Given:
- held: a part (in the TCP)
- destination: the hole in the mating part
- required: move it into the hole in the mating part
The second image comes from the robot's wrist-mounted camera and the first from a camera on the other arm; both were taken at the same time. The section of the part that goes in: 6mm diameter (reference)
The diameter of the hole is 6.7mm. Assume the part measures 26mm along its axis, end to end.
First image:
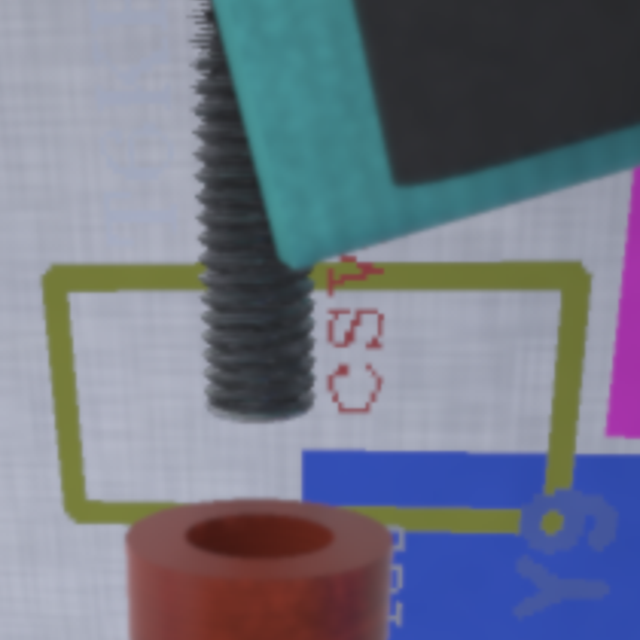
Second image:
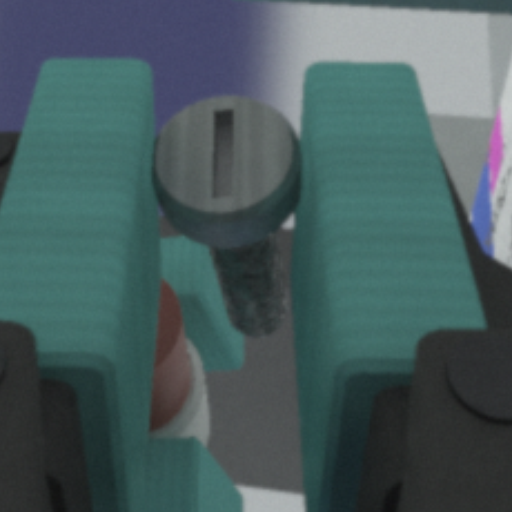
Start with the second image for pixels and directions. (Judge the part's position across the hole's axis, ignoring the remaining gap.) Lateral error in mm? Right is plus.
13.2 mm
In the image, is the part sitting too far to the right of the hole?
Yes
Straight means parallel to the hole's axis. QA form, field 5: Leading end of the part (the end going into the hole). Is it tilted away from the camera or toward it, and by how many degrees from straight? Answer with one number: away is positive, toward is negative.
-3°
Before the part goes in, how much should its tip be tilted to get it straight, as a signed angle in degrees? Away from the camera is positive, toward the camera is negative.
+3°
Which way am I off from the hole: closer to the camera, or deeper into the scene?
Closer to the camera.
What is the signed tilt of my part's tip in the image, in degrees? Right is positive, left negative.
5°
